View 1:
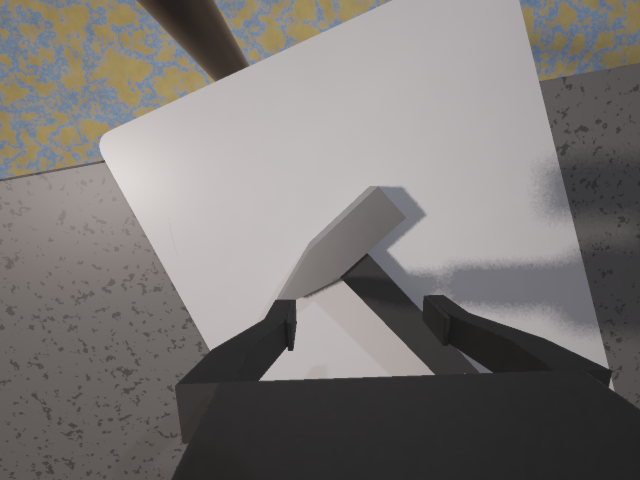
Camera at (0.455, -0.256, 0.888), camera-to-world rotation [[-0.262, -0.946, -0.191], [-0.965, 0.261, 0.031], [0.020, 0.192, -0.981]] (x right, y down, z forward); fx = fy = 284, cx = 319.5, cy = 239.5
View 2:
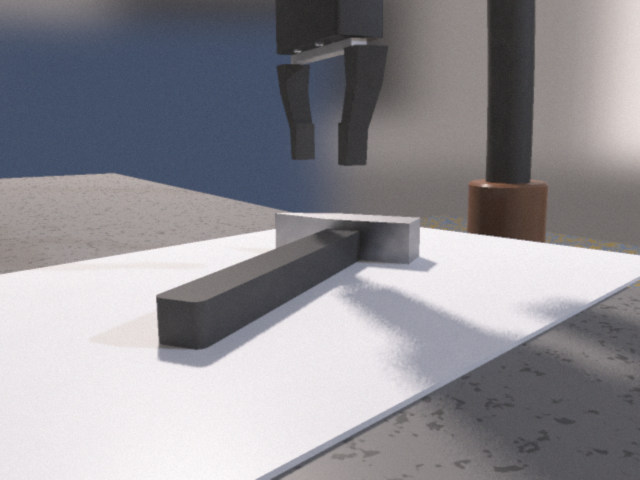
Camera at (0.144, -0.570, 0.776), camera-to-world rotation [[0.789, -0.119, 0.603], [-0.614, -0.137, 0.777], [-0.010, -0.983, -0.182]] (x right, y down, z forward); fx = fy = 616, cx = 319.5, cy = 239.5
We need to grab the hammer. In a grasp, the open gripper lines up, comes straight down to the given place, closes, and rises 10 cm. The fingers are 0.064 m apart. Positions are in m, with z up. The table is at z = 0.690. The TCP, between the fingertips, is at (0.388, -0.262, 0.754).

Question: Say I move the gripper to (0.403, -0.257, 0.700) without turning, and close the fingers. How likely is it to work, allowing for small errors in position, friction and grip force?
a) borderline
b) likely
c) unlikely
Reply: a

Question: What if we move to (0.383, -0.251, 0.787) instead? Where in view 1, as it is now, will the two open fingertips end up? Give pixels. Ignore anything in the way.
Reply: (268, 366) and (429, 361)

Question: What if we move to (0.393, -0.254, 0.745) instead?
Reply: (280, 300) and (400, 296)

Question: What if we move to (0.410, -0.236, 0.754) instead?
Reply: (232, 286) and (362, 282)

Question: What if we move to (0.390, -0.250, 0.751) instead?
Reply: (272, 313) and (397, 309)

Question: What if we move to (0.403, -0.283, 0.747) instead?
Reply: (327, 269) and (451, 266)

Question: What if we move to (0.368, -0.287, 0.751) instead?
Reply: (353, 333) and (474, 329)
